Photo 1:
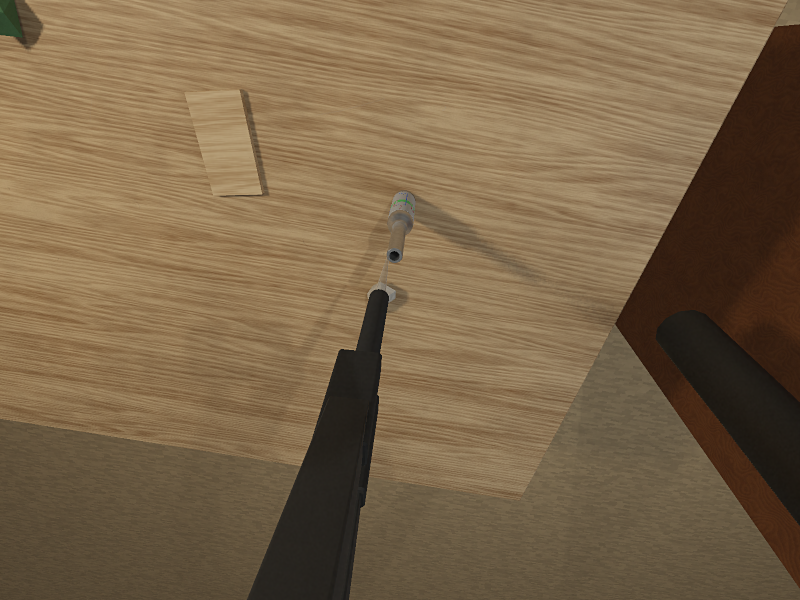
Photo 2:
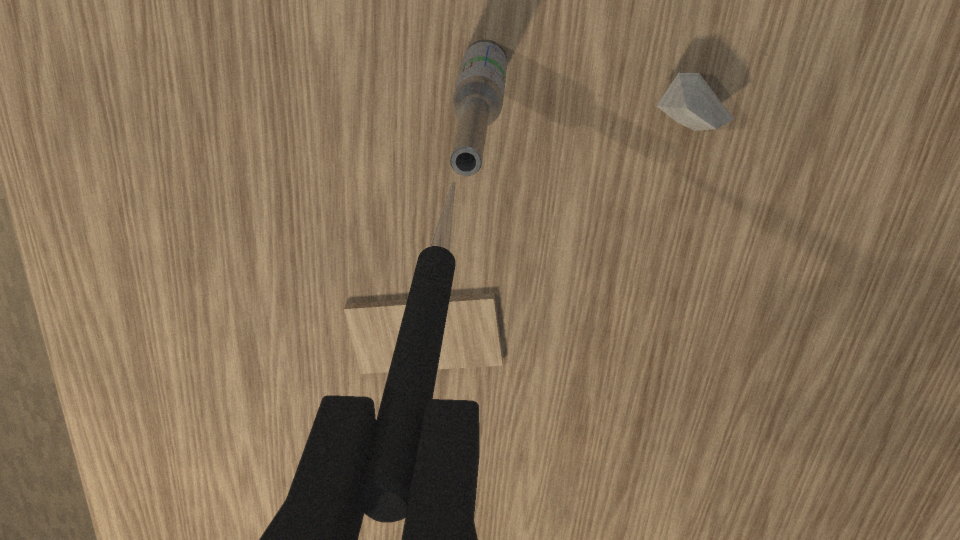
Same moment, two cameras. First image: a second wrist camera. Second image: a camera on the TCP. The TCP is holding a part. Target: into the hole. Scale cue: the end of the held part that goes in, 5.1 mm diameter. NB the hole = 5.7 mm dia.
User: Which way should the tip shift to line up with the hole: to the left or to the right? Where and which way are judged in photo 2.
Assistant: Right

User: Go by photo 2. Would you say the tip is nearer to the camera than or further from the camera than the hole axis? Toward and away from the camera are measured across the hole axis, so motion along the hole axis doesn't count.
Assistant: Further

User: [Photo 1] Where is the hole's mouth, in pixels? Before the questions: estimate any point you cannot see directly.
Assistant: (394, 256)

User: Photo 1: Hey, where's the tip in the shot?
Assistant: (387, 256)

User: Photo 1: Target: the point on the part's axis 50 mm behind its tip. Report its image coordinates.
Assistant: (377, 308)

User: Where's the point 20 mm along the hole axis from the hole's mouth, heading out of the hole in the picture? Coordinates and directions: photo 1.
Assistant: (391, 273)

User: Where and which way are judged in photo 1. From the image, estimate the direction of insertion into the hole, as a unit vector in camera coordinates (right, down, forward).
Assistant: [0.06, -0.51, 0.86]

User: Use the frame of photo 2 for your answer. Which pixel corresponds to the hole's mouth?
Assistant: (465, 162)

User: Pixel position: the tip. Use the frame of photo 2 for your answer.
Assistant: (453, 183)

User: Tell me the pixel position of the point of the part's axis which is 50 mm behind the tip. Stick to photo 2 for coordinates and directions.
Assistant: (432, 282)

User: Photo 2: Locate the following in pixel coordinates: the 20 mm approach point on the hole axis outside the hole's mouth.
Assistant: (459, 193)

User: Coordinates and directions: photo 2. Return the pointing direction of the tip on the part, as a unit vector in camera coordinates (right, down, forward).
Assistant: [0.06, -0.52, 0.85]

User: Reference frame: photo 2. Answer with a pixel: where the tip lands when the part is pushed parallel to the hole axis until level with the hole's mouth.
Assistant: (455, 172)

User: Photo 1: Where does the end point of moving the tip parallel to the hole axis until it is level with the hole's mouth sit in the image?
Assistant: (389, 250)
